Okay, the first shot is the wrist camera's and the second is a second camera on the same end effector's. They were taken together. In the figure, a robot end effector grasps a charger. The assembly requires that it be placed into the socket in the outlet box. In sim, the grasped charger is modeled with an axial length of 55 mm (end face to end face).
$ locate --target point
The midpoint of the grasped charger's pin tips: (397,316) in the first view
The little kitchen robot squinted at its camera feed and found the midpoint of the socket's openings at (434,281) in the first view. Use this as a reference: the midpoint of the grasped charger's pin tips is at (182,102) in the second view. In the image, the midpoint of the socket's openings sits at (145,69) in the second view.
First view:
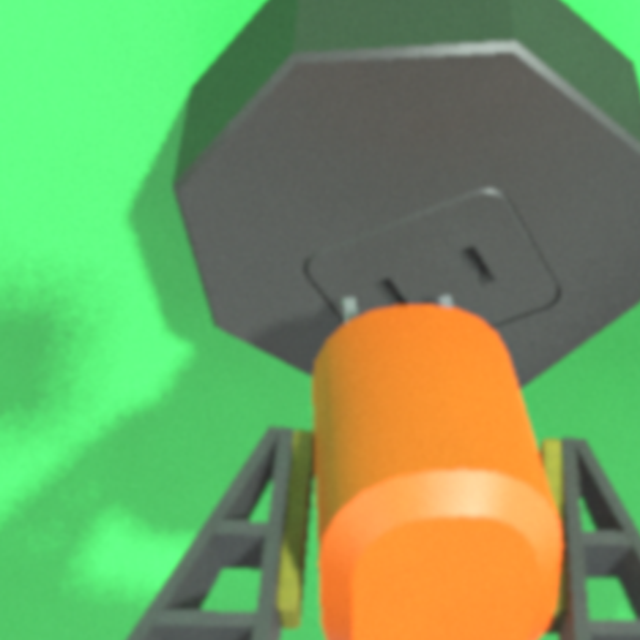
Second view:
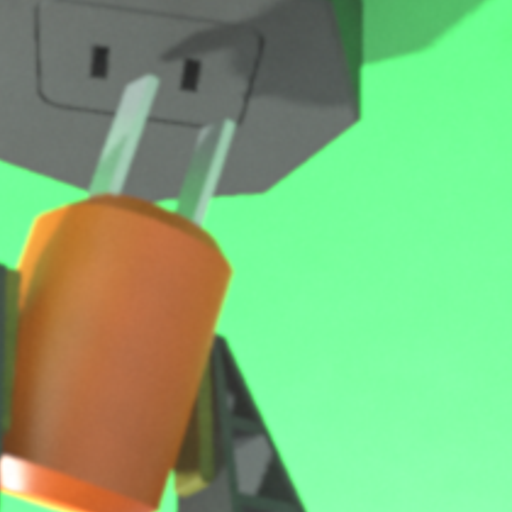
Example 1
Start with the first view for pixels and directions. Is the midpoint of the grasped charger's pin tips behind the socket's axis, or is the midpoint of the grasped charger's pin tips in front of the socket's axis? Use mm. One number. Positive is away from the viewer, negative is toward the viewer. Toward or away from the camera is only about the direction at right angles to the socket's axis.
2

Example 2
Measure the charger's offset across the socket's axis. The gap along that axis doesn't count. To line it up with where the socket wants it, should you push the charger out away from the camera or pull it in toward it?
Pull in

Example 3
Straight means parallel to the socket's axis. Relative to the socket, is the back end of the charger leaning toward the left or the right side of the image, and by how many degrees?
Toward the right side, 5 degrees

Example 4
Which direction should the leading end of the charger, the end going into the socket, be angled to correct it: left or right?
right

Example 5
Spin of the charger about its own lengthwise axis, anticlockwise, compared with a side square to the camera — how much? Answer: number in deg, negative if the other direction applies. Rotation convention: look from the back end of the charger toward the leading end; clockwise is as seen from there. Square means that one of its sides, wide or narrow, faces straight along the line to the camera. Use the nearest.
-9

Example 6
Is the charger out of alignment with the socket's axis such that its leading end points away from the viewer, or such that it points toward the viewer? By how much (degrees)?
15° away

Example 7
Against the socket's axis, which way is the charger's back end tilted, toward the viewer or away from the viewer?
toward

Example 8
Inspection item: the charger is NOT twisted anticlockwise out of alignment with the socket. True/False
True

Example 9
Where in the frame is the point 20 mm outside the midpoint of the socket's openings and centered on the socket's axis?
(439,391)

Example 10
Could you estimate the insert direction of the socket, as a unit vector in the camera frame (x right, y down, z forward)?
[-0.07, -0.74, 0.67]

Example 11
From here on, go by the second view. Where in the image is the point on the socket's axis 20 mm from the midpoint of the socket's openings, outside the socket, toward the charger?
(127,193)

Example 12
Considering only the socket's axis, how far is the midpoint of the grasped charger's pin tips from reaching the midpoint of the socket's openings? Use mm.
4 mm

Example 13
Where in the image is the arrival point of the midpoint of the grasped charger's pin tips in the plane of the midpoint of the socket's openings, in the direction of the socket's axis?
(185,76)

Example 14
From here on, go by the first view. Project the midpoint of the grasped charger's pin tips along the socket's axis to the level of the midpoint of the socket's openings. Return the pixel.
(396,293)
